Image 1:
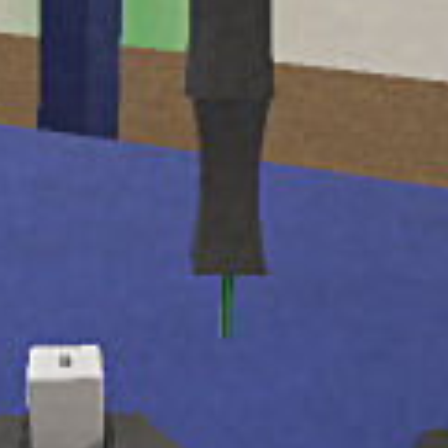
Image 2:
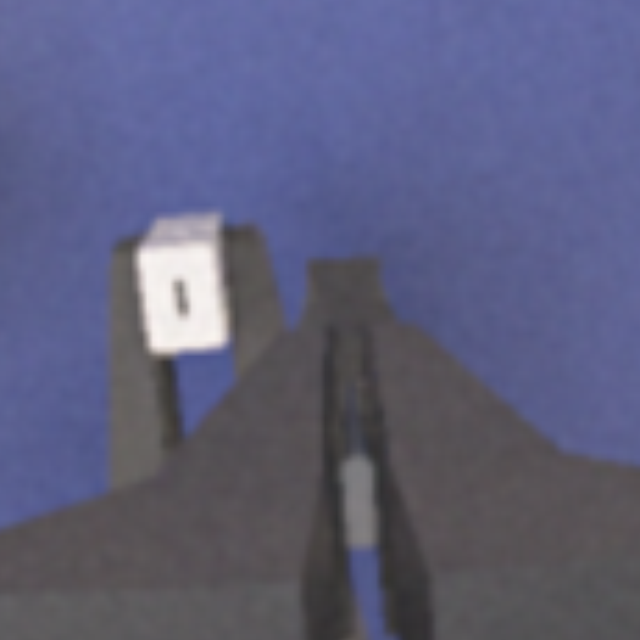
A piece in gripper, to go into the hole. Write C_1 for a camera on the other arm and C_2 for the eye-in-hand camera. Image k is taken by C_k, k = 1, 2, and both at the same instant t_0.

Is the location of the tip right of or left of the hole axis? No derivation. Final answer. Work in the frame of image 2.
Right
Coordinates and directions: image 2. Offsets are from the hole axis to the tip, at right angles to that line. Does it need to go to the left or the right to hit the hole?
left
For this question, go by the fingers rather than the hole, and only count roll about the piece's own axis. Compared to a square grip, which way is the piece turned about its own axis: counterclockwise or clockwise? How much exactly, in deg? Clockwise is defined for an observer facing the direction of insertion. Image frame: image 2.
Hard to tell from this view: somewhere between 26° clockwise and 8° counterclockwise. A closer look or another angle would help.
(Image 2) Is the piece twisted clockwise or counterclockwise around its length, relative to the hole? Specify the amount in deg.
Unclear from this view: probably between 30° clockwise and 3° counterclockwise. A closer look or another angle would help.
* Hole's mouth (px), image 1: (65, 360)
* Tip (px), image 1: (224, 334)
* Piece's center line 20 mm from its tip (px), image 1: (228, 184)
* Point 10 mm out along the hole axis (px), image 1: (63, 287)
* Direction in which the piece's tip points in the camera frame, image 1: [0.00, 0.99, 0.13]
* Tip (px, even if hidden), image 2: (345, 290)
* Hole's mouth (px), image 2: (181, 298)
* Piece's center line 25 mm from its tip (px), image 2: (347, 334)
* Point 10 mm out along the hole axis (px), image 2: (173, 315)
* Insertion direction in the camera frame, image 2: [-0.04, -0.02, 1.00]
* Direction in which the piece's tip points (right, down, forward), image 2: [-0.05, -0.01, 1.00]
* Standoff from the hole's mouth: 3 mm
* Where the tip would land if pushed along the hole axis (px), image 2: (345, 285)
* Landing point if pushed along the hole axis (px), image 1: (224, 356)
